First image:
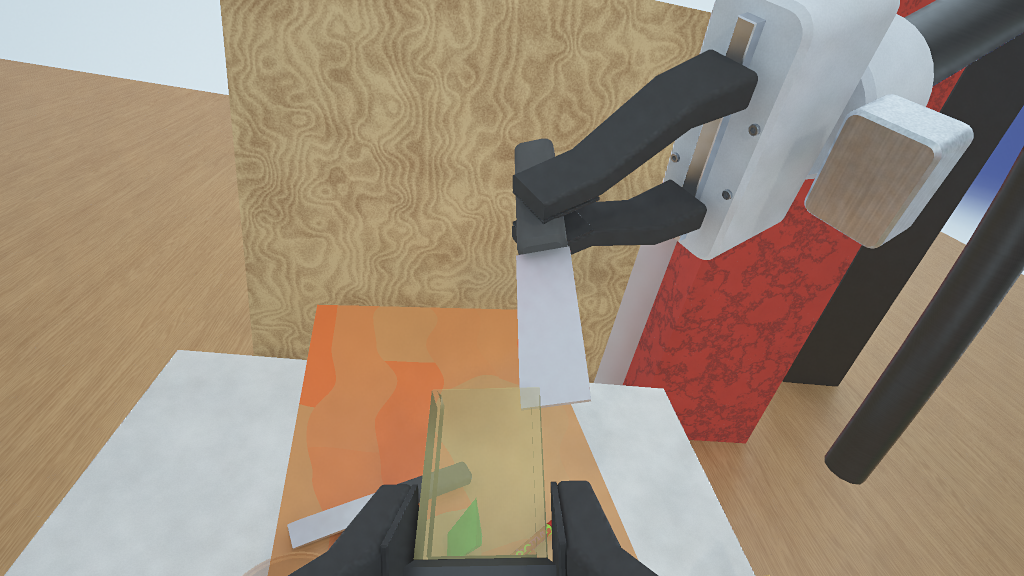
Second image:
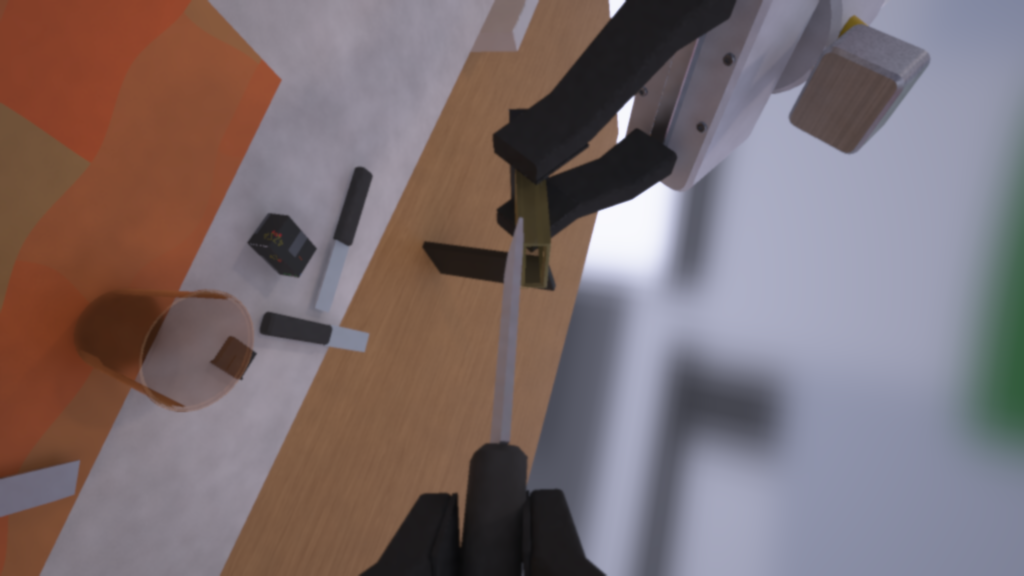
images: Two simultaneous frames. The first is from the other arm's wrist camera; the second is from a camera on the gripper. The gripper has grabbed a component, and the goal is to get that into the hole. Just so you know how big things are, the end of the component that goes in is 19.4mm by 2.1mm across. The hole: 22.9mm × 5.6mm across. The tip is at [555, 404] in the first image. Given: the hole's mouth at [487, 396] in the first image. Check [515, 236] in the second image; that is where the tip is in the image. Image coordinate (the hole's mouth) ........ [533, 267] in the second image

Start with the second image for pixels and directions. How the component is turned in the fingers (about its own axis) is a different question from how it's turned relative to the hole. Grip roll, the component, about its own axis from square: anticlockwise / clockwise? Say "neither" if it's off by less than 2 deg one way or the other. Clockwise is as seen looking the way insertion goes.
Clockwise
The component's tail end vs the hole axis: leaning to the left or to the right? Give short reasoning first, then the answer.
Tip at [515, 236]
50 mm back along its center line: [502, 398]
If it were straight, that would be at [522, 398]
The difference has a component of 19.6 px to the left
At about 4.0 px/mm, that's 19.6 / 4.0 = 4.9 mm
Its tail end leans asin(4.9 / 50) = 6° that way, so its tip points to the right
Final answer: Left
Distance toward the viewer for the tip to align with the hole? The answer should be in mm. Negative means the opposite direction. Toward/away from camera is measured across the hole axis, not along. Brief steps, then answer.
The second image: tip at [515, 236], hole at [533, 267]
The first image: tip at [555, 404], hole at [487, 396]
Let g be the gap along the axis, d the offset away from the second image's camera, and s the offset to the right in the second image
s ≈ -5.4 mm
In the second image it looks -9.7 mm out along the axis: 0.84 g + 0.54 d + 0.01 s = -9.7
In the first image it looks 18.5 mm across the axis (right is positive): -1.0 d - 0.04 s = 18.5
Solving: g = 0.3 mm, d = -18.3 mm
Final answer: -18.3
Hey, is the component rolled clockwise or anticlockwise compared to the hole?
Clockwise
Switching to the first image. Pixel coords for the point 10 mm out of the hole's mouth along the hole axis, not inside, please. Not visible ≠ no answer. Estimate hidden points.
[488, 363]
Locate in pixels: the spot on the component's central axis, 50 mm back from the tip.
[545, 277]
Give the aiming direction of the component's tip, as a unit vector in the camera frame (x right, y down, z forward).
[0.01, 0.69, -0.72]
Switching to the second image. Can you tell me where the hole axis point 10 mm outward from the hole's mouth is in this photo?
[535, 293]
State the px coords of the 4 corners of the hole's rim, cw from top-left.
[526, 248], [543, 247], [540, 285], [524, 285]
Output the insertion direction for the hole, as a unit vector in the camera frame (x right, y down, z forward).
[-0.03, -0.85, 0.52]
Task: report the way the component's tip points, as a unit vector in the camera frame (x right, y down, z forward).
[0.06, -0.85, 0.52]
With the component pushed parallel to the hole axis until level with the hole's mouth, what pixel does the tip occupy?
[515, 235]
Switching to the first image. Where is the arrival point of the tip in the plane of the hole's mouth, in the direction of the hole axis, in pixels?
[556, 406]
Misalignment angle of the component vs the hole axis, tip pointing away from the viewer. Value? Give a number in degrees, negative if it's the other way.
-6
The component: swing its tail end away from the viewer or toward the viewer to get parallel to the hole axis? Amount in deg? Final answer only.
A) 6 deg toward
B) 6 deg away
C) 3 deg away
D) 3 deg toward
A
